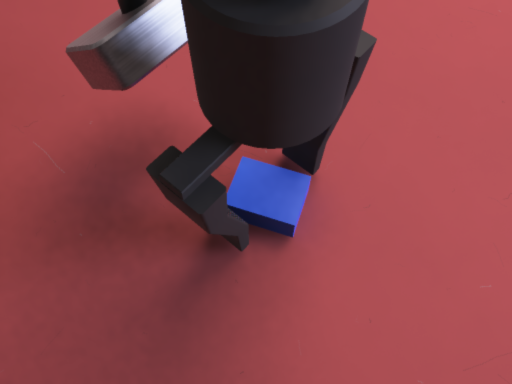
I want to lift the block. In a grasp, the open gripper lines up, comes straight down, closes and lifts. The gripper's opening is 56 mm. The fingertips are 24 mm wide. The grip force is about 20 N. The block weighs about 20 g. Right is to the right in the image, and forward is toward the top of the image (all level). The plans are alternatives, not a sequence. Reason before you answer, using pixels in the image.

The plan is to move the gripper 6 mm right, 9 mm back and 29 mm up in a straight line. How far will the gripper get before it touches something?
Path of the gripper's tip: [266, 196] to [278, 187]
Height above the table: 4 mm to 34 mm
Nothing is in the way.
Answer: All the way

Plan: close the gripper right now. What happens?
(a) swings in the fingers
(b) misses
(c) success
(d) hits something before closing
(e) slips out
Open fingertips: [233, 230] and [296, 164]
Their height above the table: 4 mm
Way in: clear.
The fingers overlap it by 13 mm from their tips.
Width at the pads: 40 mm
Once gripped, the pads press on it head-on.
Weight: about 20 g
Center of mass: [267, 196], 3 mm horizontally from the middle of where it's gripped
The pads can hold that.
Answer: c
